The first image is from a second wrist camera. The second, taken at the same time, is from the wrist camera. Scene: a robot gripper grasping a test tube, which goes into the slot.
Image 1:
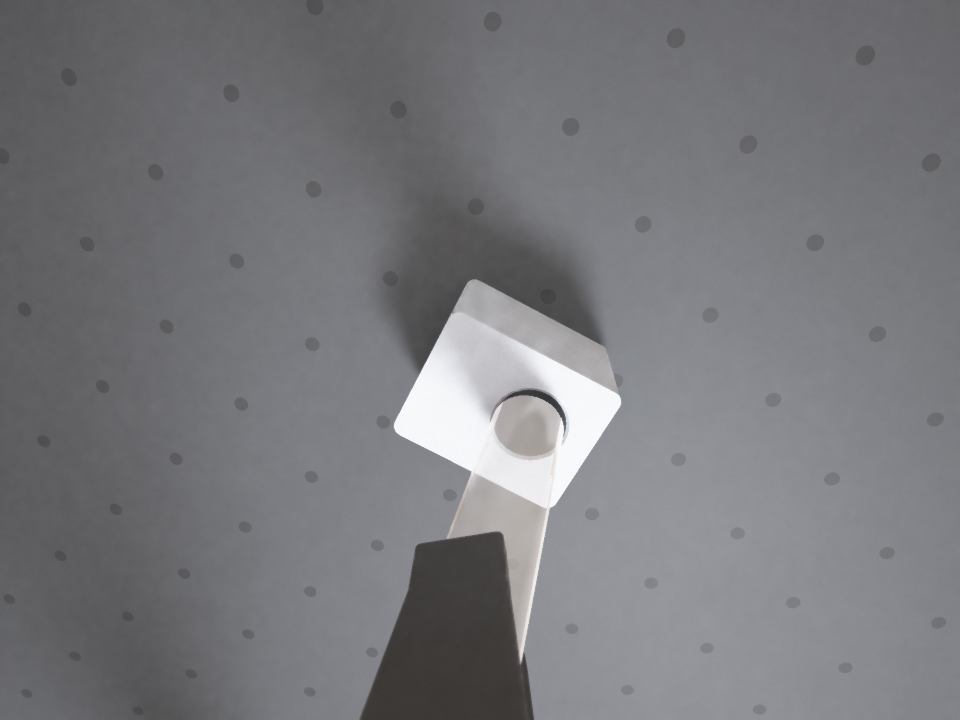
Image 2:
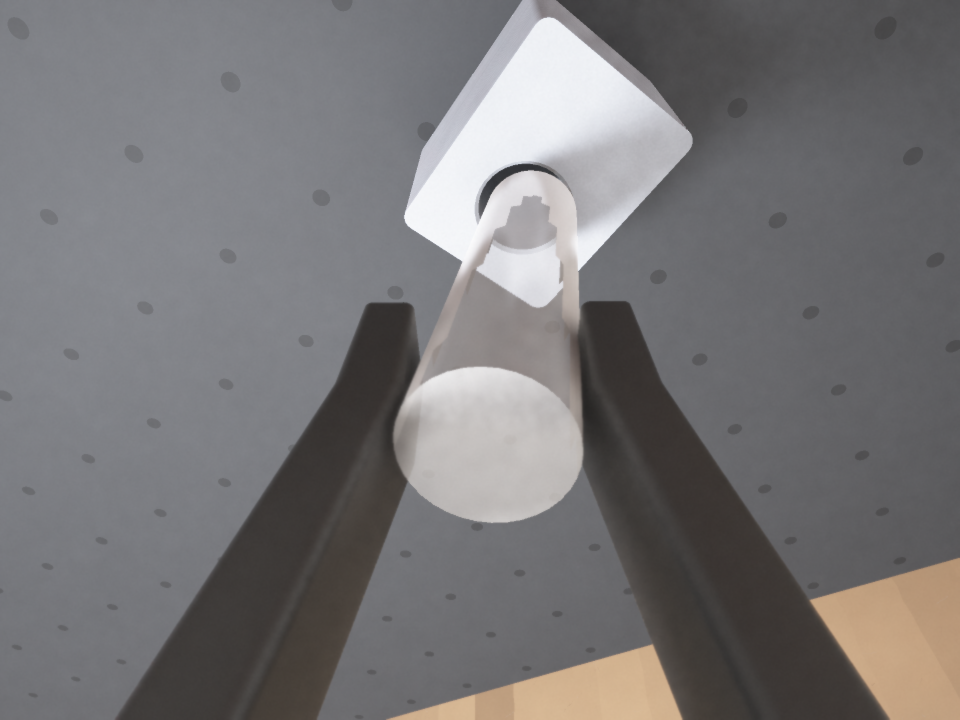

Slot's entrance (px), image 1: (529, 424)
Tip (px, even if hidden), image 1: (527, 425)
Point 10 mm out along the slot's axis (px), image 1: (528, 436)
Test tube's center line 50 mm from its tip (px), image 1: (504, 508)
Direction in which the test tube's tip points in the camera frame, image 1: [0.21, -0.43, 0.88]
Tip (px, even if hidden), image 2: (531, 215)
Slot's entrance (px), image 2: (524, 209)
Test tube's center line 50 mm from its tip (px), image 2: (519, 274)
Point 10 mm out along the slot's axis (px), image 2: (525, 223)
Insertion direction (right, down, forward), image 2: [0.02, -0.60, 0.80]
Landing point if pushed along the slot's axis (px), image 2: (530, 209)
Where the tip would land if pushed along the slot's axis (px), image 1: (528, 420)

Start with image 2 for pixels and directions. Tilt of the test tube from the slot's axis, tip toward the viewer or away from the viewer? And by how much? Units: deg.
Away, 8.6°

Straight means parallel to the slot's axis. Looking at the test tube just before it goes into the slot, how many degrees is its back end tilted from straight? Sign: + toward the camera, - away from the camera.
+8.6°

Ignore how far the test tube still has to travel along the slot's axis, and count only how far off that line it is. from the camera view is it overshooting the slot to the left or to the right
to the right

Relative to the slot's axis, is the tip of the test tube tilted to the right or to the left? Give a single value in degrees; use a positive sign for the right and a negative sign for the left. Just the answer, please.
4.8

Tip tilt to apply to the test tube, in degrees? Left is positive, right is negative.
+4.8°

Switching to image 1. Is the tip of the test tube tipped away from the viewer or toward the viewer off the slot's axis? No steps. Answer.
Toward

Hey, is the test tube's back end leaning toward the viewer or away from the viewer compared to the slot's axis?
Away
